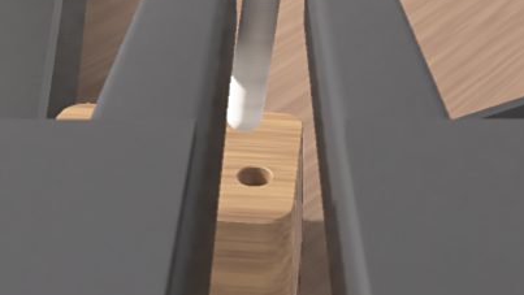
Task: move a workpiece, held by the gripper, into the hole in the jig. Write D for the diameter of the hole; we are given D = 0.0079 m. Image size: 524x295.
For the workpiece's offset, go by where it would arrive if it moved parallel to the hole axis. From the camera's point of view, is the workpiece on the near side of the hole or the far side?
The near side.
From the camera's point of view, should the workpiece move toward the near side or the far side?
Toward the far side.
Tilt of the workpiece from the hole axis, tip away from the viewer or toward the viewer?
Toward
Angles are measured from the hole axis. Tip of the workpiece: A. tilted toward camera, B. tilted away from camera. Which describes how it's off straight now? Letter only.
A
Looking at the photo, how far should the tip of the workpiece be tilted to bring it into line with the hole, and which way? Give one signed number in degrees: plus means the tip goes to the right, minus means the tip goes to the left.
8°
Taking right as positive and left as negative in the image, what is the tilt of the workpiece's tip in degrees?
-8°
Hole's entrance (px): (254, 175)
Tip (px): (242, 129)
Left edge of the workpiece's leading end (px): (234, 128)
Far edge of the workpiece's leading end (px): (242, 126)
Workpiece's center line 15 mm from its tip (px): (252, 63)
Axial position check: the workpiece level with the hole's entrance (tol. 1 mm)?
No
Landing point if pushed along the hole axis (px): (243, 209)
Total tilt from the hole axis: 10°
